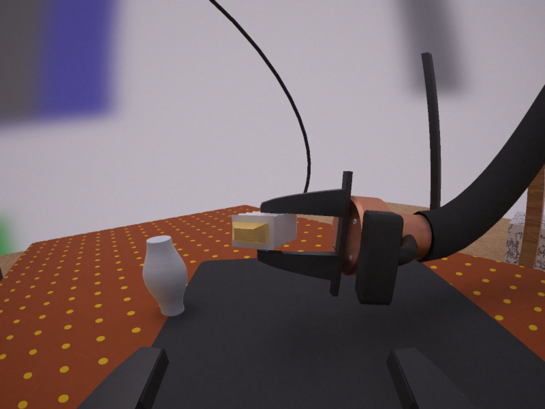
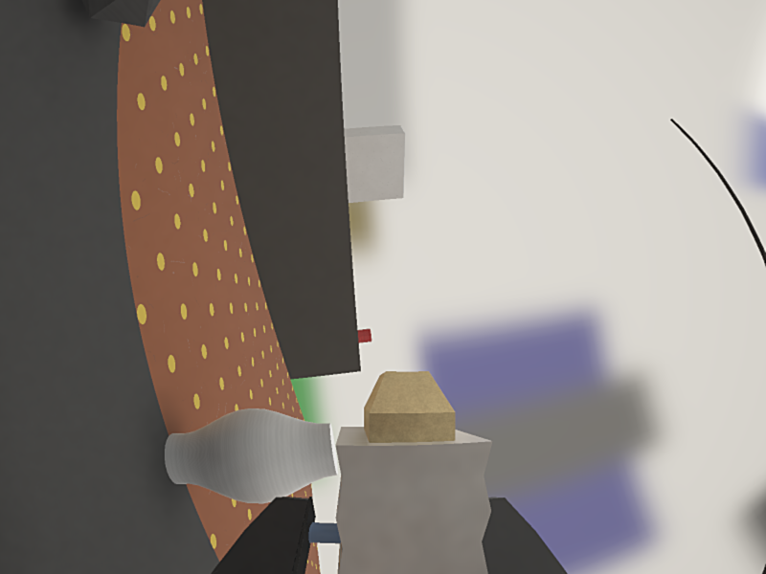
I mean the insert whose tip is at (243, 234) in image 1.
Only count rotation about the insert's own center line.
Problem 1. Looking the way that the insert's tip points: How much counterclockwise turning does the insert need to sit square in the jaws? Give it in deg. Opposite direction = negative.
6
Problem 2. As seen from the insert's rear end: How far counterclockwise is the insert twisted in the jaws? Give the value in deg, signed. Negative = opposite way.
-6
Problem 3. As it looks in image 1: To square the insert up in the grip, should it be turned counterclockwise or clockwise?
Clockwise
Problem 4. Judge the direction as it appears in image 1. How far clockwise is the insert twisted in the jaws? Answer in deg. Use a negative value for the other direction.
-6
